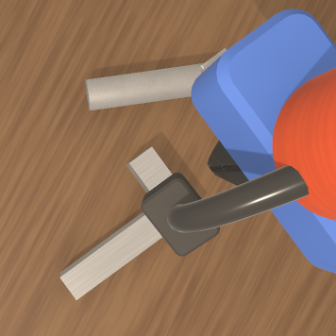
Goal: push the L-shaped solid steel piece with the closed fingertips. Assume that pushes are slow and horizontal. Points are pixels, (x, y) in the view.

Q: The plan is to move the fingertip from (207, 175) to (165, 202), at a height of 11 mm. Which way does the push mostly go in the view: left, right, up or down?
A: left

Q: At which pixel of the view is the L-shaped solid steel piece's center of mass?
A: (134, 225)

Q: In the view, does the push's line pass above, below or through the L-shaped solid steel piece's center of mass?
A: Through it

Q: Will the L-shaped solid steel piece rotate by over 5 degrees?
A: No
